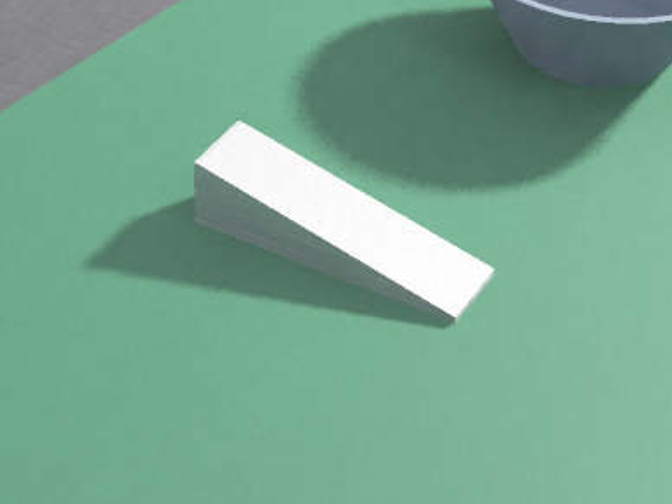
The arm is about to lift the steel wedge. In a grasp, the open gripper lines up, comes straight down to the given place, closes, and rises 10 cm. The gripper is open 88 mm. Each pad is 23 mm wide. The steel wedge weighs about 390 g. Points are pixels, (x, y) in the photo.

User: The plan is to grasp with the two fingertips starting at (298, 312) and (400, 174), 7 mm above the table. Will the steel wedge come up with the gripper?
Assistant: Yes
